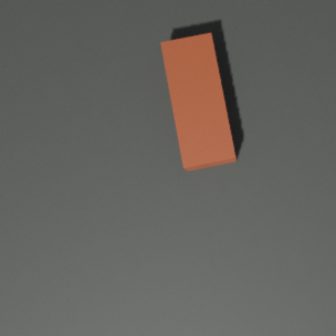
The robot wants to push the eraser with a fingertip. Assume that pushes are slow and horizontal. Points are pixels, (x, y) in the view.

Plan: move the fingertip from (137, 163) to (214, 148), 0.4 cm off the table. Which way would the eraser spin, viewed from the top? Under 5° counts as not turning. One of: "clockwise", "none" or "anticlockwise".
anticlockwise
